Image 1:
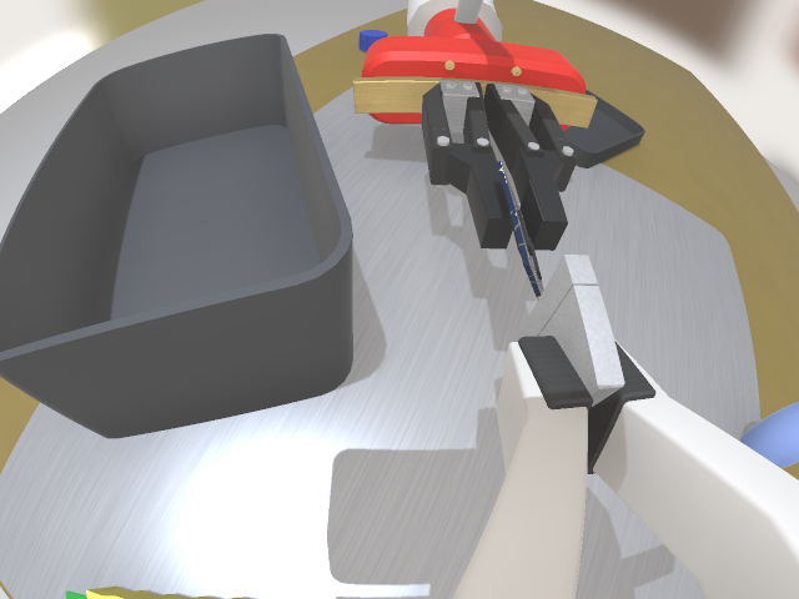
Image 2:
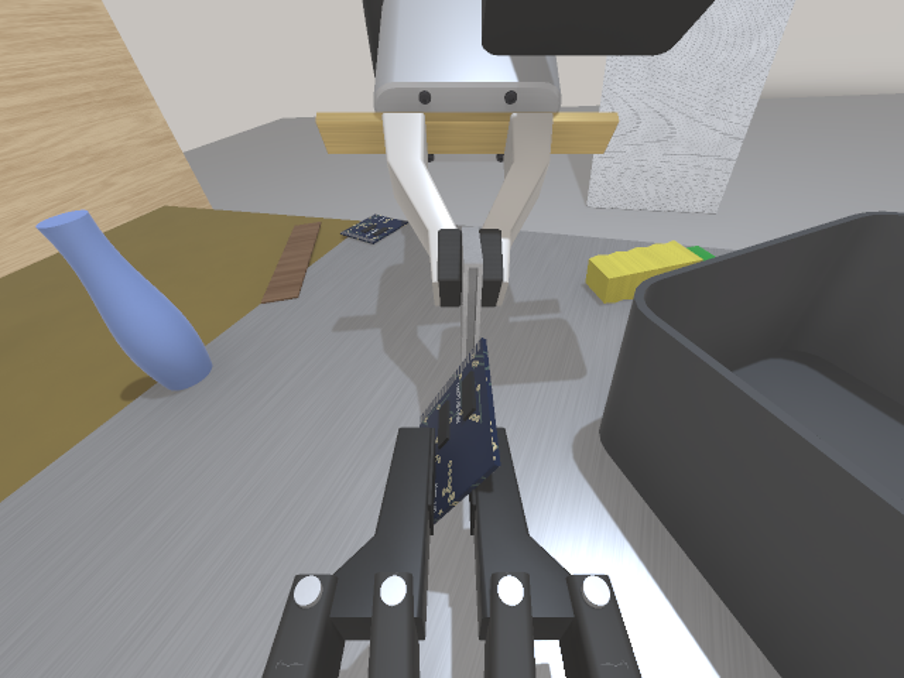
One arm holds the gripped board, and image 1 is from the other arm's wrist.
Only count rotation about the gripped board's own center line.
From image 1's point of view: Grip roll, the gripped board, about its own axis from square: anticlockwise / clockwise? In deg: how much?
anticlockwise, 29°
